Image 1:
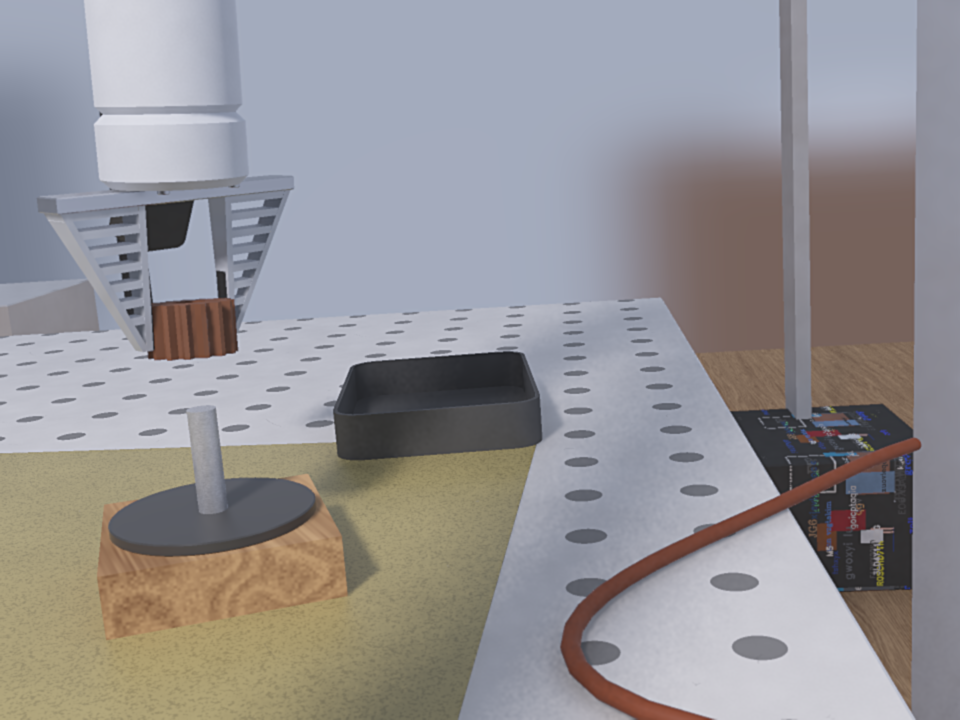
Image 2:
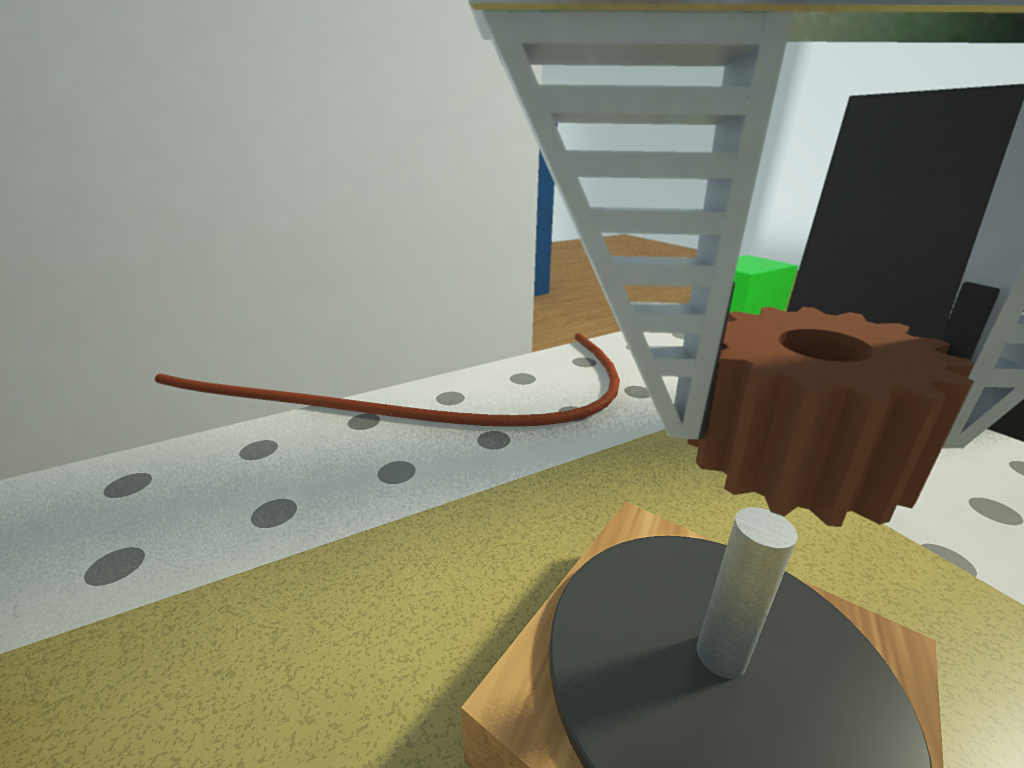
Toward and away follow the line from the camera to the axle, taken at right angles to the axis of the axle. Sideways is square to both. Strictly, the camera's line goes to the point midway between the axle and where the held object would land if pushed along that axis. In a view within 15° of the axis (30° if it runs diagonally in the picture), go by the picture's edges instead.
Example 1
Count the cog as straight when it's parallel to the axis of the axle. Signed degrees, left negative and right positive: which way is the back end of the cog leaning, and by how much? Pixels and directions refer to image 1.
+2.0°

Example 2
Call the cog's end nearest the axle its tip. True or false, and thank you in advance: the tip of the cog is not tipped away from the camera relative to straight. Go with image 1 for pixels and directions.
True

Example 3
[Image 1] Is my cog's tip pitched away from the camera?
No.

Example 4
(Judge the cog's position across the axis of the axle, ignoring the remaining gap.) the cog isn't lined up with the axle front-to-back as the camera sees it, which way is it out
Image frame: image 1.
back, away from the camera

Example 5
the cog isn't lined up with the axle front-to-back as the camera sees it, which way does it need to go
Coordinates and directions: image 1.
forward, toward the camera
